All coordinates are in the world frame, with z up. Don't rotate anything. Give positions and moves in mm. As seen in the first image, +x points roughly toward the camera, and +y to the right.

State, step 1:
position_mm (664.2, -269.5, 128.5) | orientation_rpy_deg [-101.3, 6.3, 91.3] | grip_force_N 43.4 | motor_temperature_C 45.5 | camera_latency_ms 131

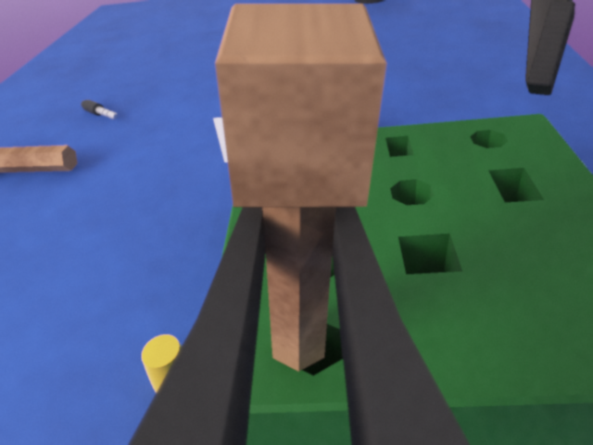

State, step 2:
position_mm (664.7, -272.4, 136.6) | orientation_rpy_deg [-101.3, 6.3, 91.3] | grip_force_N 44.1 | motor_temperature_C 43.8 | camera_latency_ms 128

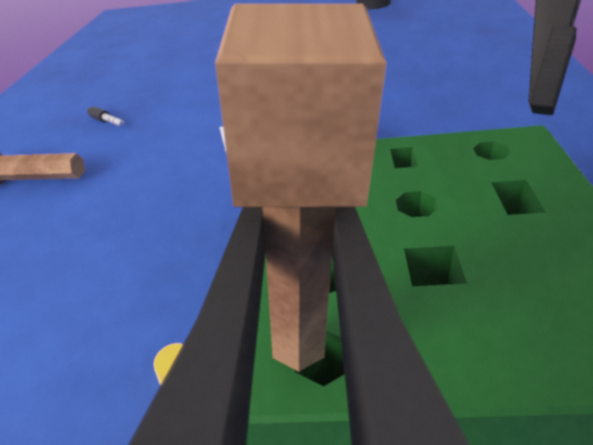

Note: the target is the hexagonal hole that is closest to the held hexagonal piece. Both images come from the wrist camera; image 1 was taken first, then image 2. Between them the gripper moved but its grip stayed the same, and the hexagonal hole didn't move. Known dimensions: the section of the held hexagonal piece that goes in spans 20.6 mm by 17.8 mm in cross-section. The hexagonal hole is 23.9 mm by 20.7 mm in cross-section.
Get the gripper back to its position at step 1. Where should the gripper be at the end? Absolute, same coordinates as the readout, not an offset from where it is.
(664.2, -269.5, 128.5)
